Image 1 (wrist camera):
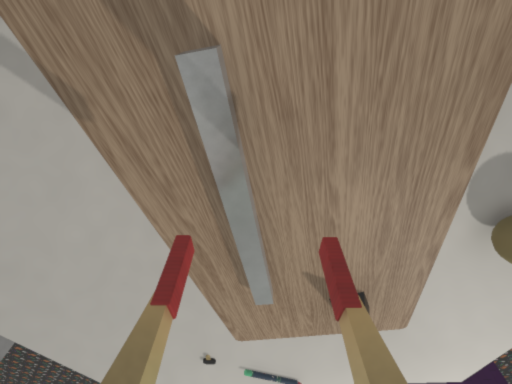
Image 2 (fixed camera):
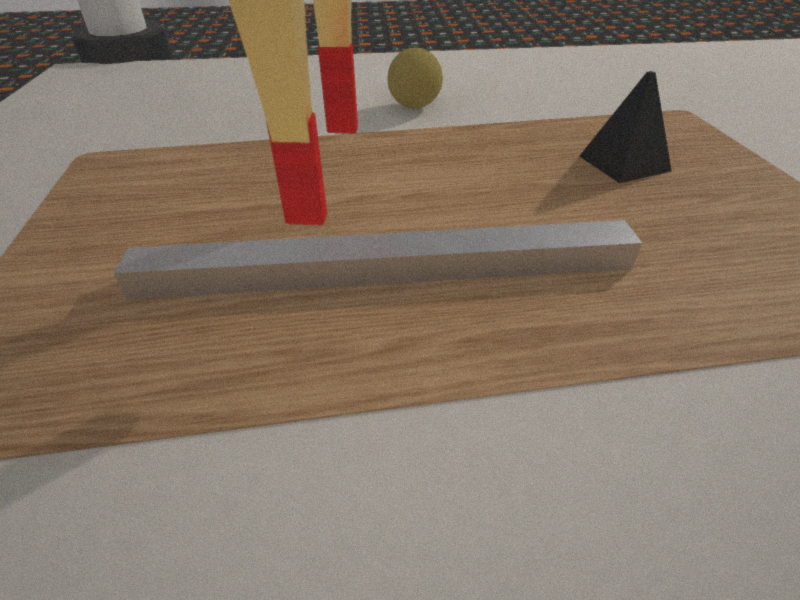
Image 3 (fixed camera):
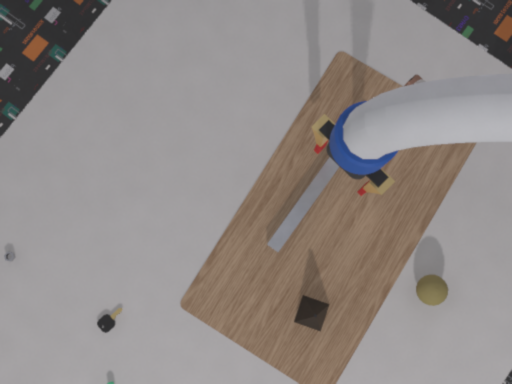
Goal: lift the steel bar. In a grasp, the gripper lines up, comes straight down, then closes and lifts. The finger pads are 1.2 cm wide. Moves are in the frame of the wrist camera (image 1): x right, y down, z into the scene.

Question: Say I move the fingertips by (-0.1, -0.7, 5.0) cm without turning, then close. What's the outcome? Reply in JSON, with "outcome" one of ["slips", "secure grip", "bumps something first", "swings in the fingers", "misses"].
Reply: {"outcome": "secure grip"}
